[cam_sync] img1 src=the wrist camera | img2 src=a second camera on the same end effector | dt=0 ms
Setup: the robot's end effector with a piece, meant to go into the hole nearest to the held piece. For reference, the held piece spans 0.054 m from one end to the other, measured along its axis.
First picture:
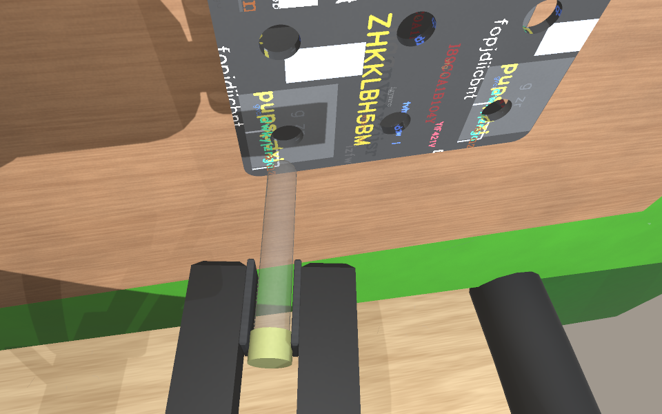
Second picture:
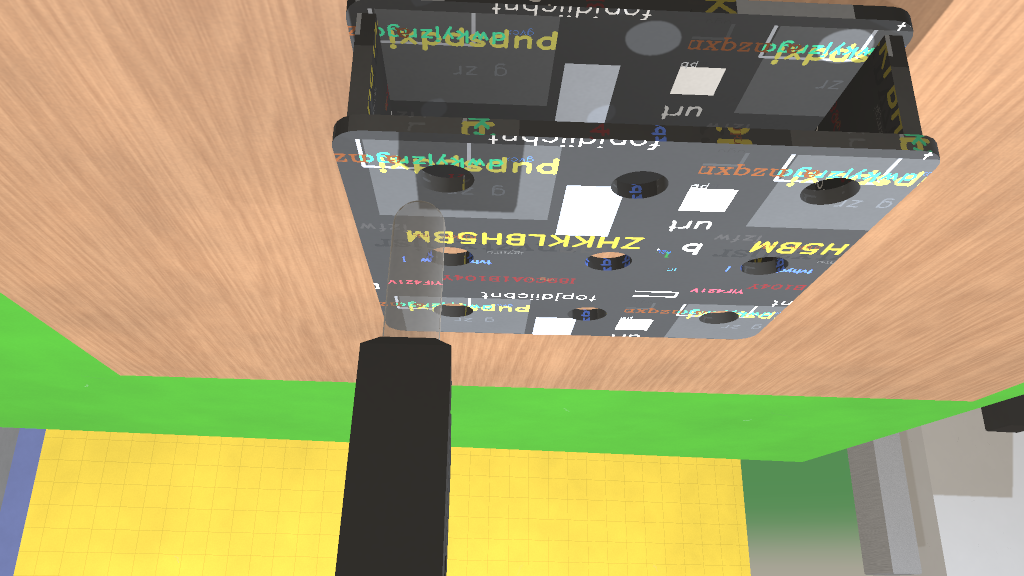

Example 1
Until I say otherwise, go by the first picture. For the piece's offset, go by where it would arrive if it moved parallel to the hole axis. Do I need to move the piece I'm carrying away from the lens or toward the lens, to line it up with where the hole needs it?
I need to move it toward the lens.
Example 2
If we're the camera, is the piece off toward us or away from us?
away from us
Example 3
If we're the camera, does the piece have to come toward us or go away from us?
toward us
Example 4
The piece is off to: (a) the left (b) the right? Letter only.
a
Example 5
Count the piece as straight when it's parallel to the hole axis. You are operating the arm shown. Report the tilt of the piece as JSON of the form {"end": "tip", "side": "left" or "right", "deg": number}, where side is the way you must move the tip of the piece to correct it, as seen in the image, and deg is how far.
{"end": "tip", "side": "left", "deg": 11}
